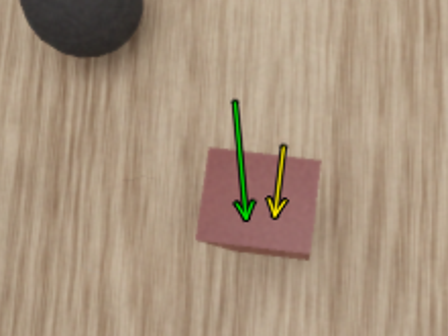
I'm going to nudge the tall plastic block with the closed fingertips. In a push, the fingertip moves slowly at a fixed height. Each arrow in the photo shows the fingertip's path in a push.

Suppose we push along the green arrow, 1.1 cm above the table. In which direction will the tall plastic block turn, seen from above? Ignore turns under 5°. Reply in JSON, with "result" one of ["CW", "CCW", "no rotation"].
{"result": "CCW"}
